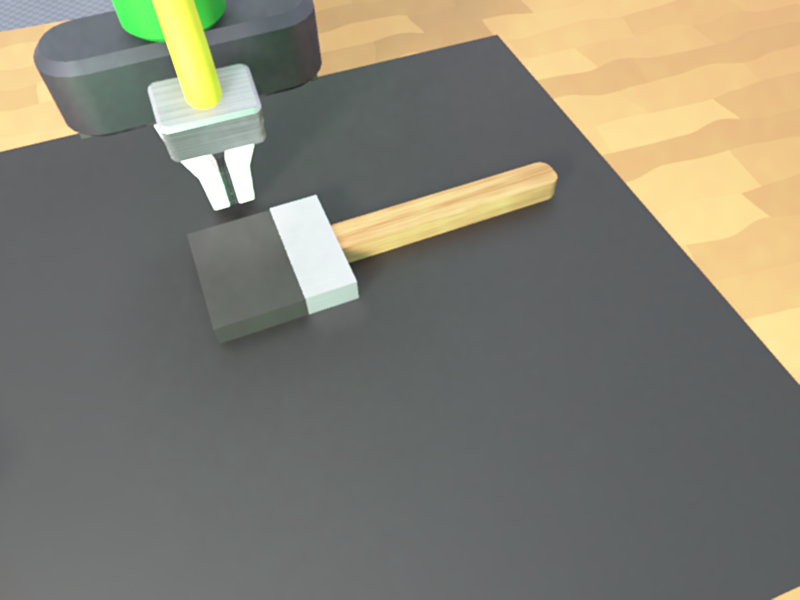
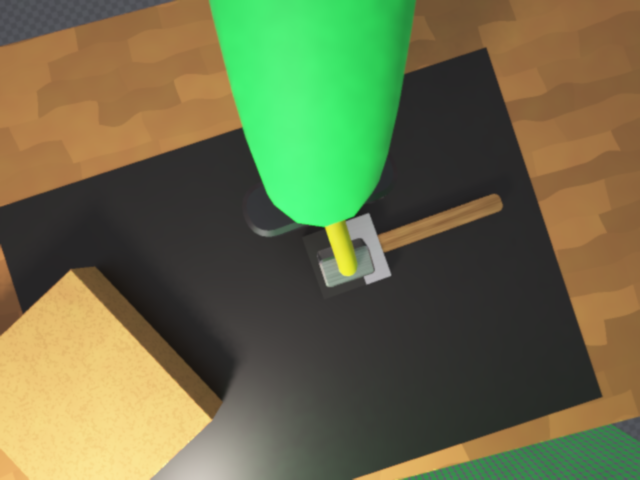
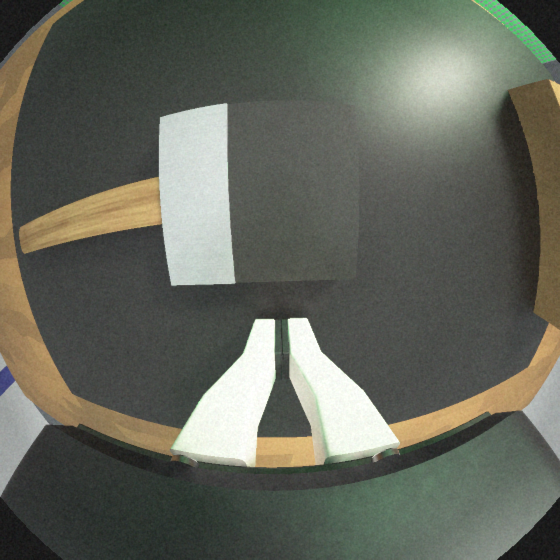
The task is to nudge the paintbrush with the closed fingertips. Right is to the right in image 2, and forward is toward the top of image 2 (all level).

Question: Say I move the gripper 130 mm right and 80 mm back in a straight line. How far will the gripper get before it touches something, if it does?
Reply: About 25 mm
